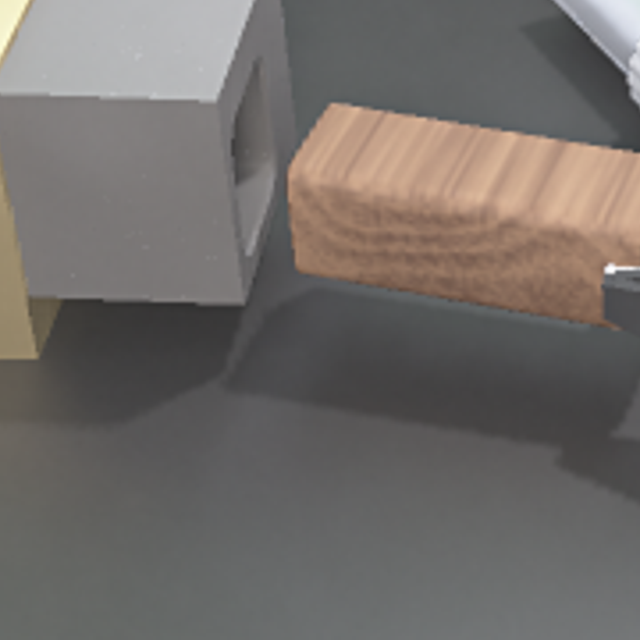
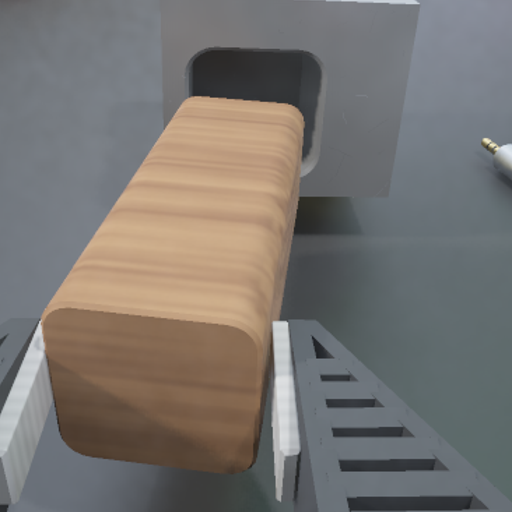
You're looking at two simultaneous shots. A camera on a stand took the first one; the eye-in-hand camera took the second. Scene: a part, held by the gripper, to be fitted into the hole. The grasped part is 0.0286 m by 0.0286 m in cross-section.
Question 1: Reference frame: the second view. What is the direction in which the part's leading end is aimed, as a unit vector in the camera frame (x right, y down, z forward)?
[0.11, -0.49, 0.86]

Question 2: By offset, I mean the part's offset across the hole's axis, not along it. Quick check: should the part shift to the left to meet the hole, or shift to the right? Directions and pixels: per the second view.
It should shift to the right.

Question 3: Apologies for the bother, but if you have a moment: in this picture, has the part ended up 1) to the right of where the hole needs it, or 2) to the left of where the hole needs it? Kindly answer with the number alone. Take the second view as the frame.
2

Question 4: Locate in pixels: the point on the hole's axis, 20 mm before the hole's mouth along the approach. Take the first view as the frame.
[348, 159]

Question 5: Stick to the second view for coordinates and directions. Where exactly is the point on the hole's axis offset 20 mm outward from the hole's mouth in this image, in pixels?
[260, 150]

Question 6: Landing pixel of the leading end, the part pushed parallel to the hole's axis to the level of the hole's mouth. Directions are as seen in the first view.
[253, 185]

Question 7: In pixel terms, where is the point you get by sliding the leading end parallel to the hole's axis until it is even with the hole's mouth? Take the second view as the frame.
[238, 135]

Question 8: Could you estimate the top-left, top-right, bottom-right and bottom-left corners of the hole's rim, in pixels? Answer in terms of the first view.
[261, 48], [277, 173], [247, 263], [230, 135]

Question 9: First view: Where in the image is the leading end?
[314, 187]

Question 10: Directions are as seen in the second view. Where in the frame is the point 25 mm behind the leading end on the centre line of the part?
[221, 209]

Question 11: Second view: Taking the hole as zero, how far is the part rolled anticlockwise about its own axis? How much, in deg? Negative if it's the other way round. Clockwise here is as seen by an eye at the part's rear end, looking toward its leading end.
1

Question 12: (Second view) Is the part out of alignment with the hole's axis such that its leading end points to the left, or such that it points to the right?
right

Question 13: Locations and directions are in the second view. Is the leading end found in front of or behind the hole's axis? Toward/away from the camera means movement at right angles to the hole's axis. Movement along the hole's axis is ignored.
behind

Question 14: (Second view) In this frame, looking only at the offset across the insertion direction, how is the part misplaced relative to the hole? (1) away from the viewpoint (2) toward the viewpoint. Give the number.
1

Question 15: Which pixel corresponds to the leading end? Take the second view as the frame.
[240, 156]

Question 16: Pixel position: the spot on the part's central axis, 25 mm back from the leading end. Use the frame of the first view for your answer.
[427, 206]

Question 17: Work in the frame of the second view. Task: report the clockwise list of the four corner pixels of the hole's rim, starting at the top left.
[188, 50], [325, 54], [313, 176], [189, 174]

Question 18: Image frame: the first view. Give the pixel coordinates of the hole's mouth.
[254, 155]

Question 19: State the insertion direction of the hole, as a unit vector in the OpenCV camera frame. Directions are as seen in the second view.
[-0.09, -0.49, 0.87]

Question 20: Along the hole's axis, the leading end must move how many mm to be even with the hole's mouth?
13.0 mm

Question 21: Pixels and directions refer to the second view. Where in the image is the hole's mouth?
[254, 117]

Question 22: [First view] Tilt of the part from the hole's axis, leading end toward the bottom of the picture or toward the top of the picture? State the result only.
up

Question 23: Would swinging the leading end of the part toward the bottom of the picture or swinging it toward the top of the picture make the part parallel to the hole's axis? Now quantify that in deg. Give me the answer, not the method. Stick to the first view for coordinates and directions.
7° down
